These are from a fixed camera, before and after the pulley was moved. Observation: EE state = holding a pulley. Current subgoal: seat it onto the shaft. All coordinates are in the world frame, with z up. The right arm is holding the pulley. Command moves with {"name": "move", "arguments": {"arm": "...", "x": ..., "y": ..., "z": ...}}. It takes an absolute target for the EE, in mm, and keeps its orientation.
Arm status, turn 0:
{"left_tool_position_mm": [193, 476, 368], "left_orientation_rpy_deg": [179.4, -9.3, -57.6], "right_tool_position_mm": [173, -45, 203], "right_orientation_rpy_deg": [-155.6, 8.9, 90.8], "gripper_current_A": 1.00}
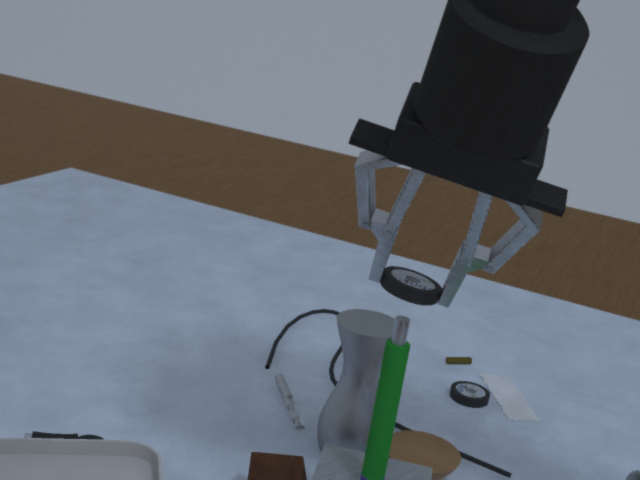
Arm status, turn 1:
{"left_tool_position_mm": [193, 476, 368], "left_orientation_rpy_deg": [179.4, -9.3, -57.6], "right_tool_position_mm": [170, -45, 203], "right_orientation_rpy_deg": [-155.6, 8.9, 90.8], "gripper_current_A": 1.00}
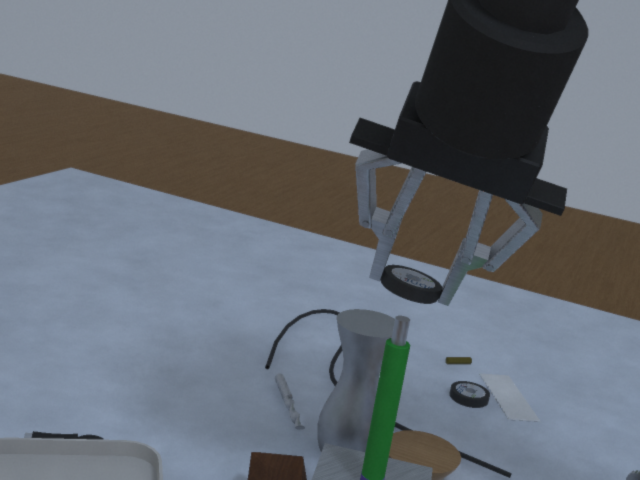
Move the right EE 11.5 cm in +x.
{"name": "move", "arguments": {"arm": "right", "x": 285, "y": -45, "z": 203}}
